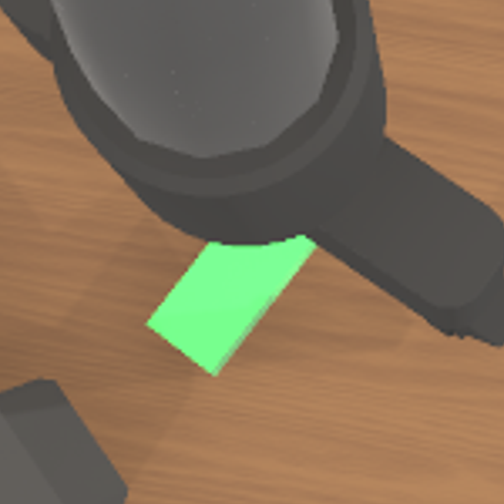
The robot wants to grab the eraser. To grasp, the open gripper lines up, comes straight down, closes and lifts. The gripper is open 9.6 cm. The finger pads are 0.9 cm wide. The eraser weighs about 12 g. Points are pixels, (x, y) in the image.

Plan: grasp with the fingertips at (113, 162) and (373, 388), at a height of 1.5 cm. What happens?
The fingers miss it, and close on air.
